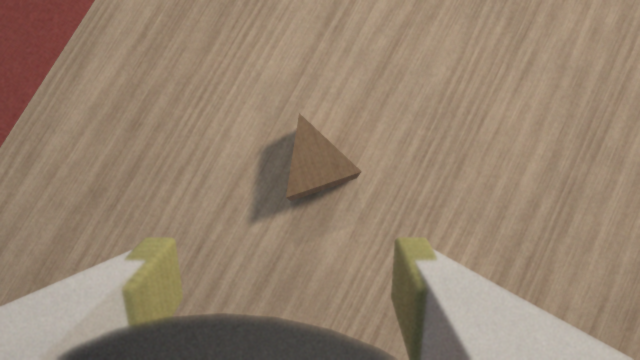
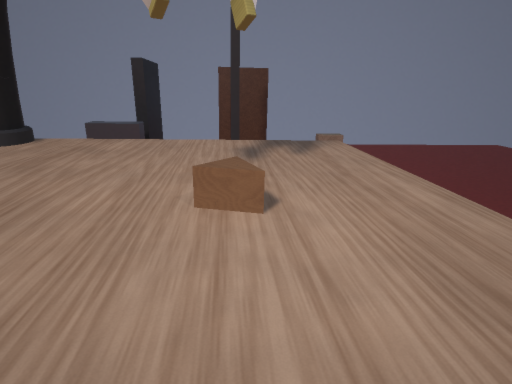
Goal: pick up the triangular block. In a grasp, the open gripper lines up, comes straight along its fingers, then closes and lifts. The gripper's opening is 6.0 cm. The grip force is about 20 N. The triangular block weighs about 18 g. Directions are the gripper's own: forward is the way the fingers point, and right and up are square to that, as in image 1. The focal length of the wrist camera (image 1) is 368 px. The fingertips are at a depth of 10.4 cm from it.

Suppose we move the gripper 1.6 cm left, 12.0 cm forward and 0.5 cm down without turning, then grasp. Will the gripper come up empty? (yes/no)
yes

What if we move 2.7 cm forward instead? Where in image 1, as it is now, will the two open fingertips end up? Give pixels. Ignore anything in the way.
(208, 228) and (379, 228)

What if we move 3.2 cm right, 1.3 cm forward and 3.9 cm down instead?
(297, 346) and (470, 346)

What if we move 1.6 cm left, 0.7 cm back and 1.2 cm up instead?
(101, 240) and (337, 240)

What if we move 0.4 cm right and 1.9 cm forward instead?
(212, 238) and (393, 238)
